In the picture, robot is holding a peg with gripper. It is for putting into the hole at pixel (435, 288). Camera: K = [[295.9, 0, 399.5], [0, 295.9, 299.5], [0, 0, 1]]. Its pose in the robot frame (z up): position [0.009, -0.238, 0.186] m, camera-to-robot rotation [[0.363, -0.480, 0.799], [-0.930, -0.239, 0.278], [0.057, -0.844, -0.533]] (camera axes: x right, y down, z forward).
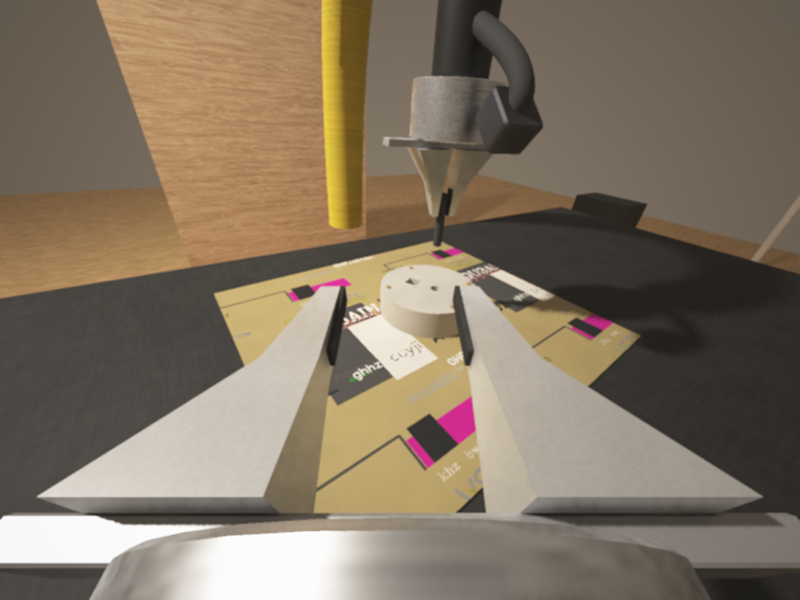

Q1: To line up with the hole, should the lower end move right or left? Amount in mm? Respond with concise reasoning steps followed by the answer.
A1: Lower end at [437, 245], hole at [435, 288]
Gap along the axis ≈ 44.9 mm
Pushed straight in, it lands at [431, 283]
Its miss has a component of 4.4 px left
Scale that way ≈ 0.93 px/mm
Offset = 4.4 / 0.93 = 4.7 mm
=> Right, 4.7 mm

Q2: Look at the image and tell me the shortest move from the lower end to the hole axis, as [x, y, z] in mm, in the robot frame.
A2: [-7.8, -6.6, 0.0]

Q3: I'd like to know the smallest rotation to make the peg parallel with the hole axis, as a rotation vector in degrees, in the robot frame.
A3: [0, 3, 0]

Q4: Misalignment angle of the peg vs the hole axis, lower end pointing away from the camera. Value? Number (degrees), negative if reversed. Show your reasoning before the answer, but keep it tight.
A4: If it were straight, the peg would be seen about 69° from end-on
It's seen about 66° from end-on
Its tail end leans 69 - 66 = 3° closer to the camera, so its lower end points farther from the camera
=> 3

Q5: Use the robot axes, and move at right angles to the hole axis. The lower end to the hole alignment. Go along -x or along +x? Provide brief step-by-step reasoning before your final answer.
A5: Move right ≈ 4.8 mm, along [0.21, -0.98, 0.00]
Move farther from the camera ≈ -9.0 mm, along [0.98, 0.21, 0.00]
x: 4.8 × 0.21 + -9.0 × 0.98 = -7.8 mm
=> -x

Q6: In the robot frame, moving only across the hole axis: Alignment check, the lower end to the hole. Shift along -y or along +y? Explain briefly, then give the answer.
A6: Move right ≈ 4.8 mm, along [0.21, -0.98, 0.00]
Move farther from the camera ≈ -9.0 mm, along [0.98, 0.21, 0.00]
y: 4.8 × -0.98 + -9.0 × 0.21 = -6.6 mm
=> -y

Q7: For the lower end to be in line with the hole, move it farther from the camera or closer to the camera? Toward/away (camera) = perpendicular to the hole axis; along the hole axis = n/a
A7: Closer

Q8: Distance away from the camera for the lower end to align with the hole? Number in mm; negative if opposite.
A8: -9.0

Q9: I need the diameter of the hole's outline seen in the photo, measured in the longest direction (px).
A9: 11 px

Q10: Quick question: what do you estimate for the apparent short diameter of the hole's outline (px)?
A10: 5 px

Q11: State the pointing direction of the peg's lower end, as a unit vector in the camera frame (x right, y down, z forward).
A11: [-0.04, 0.81, 0.58]

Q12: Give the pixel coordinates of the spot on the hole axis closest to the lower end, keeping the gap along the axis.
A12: [441, 249]

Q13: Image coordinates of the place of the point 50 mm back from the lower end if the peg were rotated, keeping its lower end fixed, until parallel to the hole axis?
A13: [443, 194]
